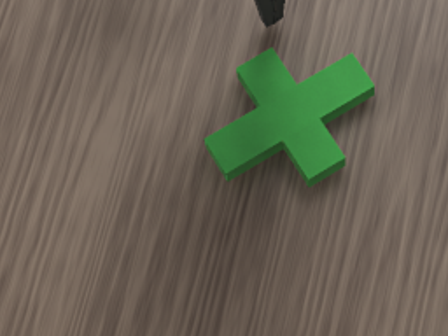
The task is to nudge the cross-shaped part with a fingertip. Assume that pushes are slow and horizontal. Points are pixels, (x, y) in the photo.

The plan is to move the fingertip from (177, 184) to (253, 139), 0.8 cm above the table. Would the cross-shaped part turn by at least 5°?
No.
